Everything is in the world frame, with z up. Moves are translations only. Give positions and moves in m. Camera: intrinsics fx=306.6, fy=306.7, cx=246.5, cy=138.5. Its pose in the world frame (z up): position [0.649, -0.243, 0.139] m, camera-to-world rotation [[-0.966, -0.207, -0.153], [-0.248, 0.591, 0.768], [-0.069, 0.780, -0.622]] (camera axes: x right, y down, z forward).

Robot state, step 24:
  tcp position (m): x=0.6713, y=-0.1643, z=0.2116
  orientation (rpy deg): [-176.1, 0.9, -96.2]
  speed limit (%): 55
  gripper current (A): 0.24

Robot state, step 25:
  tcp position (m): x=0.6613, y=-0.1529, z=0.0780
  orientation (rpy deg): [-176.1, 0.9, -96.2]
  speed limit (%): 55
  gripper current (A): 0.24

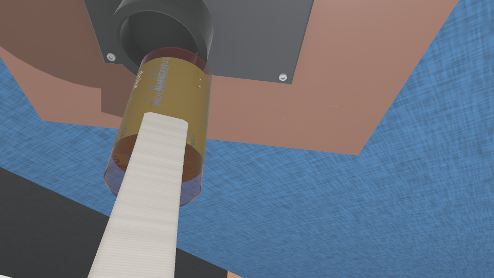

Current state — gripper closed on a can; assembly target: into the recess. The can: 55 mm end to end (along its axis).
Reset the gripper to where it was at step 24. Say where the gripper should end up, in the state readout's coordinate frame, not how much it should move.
x=0.6713, y=-0.1643, z=0.2116

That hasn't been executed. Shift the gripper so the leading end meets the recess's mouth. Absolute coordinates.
x=0.6705, y=-0.1592, z=0.0728
